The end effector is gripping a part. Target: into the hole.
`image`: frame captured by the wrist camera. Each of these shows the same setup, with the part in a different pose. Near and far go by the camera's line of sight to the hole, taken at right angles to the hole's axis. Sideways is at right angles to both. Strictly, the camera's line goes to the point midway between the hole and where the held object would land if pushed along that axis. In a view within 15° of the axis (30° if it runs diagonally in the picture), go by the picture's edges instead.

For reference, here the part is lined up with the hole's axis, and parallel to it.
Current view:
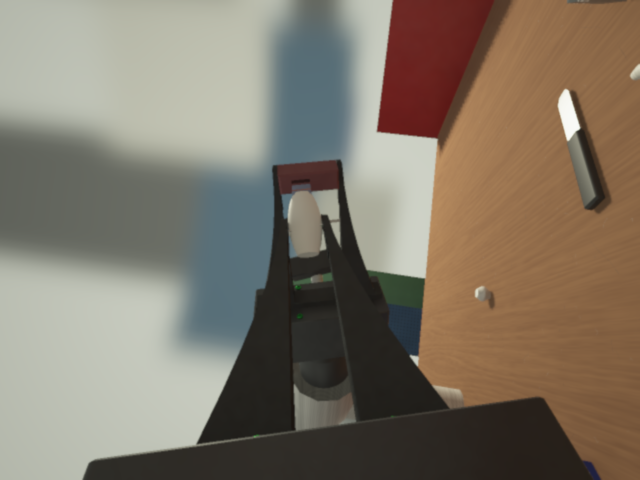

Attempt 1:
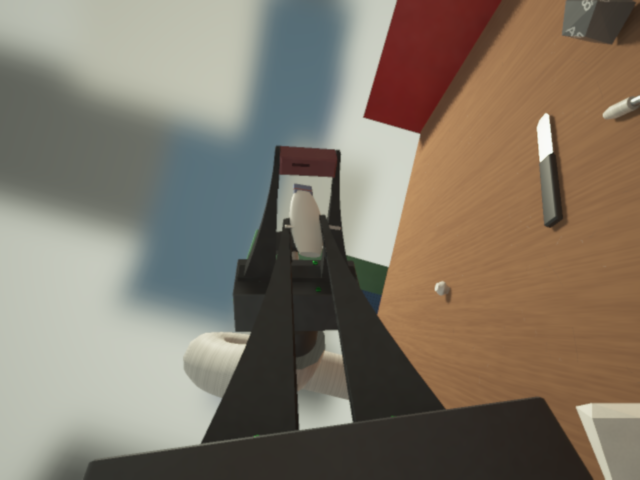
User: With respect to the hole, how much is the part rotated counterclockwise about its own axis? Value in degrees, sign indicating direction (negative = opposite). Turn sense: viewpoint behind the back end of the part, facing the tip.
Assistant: -7

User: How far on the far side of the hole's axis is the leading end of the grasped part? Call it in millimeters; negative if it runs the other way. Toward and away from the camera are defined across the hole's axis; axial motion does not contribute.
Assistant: 0

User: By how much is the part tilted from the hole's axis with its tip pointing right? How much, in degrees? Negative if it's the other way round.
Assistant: -1

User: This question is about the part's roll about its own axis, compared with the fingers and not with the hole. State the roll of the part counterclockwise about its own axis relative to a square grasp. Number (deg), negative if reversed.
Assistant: -16
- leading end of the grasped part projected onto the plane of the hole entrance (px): (300, 165)
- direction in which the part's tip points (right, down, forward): [-0.12, -0.60, 0.79]

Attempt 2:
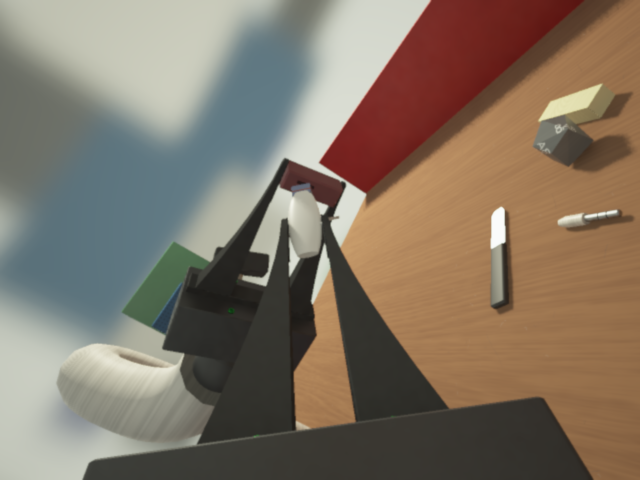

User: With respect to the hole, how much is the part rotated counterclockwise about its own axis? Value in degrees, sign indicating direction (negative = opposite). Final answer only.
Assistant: 36

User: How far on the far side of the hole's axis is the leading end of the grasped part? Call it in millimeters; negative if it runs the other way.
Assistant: -2

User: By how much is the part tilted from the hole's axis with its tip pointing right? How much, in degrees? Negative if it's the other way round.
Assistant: 0

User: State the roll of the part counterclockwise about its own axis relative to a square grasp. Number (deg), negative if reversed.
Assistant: 7
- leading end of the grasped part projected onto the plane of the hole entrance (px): (300, 183)
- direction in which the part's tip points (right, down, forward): [-0.12, -0.59, 0.80]

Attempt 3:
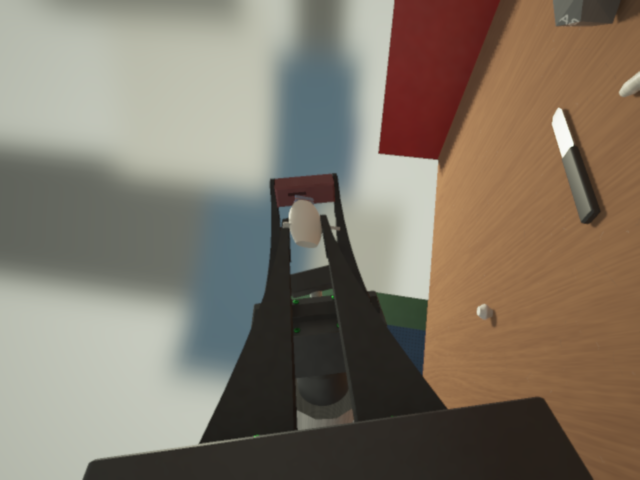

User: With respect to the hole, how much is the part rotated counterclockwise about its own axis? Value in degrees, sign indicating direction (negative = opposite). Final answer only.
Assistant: -16

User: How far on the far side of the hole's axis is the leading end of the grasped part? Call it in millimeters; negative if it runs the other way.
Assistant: 0

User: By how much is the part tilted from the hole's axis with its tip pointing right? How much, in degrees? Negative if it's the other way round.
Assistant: 1

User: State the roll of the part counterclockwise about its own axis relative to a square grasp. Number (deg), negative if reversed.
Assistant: -16
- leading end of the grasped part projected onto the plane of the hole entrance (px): (303, 193)
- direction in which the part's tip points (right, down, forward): [-0.09, -0.42, 0.90]

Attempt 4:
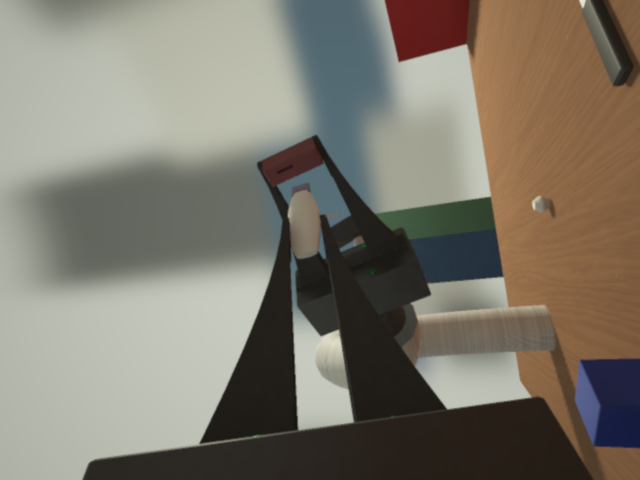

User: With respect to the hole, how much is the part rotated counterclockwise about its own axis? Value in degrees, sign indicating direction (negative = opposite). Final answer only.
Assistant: -8

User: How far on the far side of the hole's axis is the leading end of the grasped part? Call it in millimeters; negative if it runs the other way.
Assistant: 1

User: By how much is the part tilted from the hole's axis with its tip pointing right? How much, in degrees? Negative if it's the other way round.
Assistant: 2

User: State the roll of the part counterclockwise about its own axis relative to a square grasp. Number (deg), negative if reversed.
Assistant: 13
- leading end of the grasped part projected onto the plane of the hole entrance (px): (297, 169)
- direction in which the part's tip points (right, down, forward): [-0.12, -0.60, 0.79]

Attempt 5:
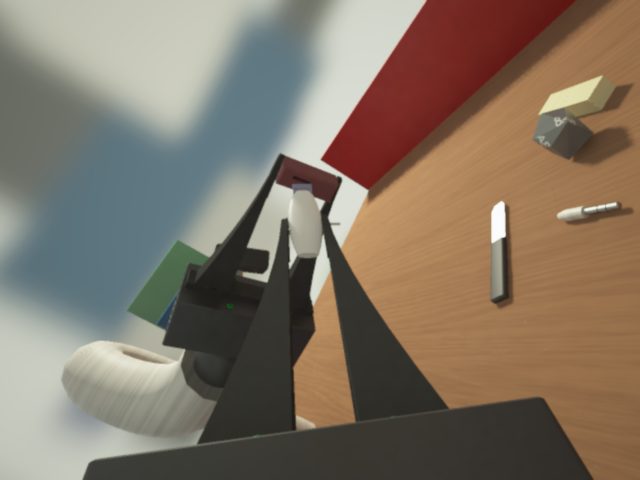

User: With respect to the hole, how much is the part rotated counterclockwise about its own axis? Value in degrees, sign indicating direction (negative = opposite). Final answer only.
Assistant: 22

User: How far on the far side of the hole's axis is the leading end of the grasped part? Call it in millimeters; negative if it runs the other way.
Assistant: 0

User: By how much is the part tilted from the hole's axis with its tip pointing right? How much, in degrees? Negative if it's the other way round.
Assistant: 0

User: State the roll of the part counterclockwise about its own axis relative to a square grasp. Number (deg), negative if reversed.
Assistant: -7
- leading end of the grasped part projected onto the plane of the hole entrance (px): (301, 180)
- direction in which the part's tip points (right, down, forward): [-0.11, -0.61, 0.79]

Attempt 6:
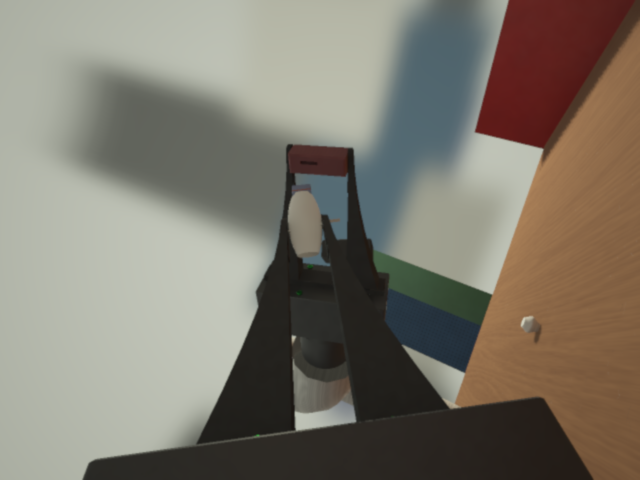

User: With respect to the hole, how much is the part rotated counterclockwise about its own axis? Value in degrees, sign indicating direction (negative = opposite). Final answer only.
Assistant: 2

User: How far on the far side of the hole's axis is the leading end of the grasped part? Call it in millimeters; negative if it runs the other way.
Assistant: 5

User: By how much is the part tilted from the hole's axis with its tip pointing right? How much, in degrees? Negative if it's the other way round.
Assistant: -15

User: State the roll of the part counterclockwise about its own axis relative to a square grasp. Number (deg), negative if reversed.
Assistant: 1
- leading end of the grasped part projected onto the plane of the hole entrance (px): (309, 170)
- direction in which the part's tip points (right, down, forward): [-0.12, -0.60, 0.79]

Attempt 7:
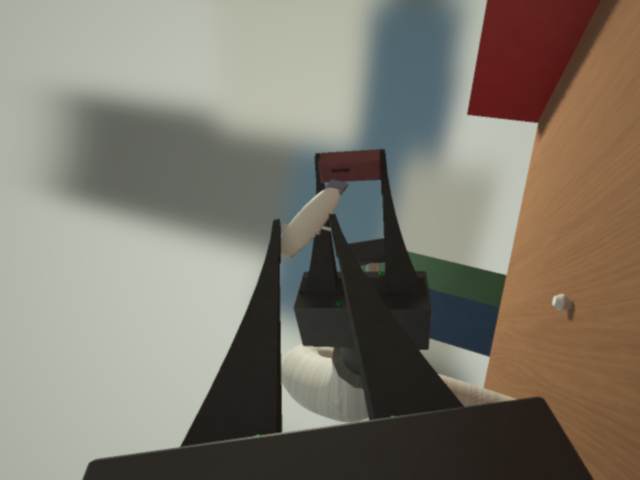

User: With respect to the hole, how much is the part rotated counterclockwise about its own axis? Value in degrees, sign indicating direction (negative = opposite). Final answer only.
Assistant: -3

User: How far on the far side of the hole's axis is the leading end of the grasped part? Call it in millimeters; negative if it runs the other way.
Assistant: 1

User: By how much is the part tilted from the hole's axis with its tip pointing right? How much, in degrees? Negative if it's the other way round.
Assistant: 19

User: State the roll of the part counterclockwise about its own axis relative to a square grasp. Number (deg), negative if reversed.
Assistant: 4
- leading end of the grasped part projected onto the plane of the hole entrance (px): (342, 172)
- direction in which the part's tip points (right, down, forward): [0.44, -0.62, 0.64]
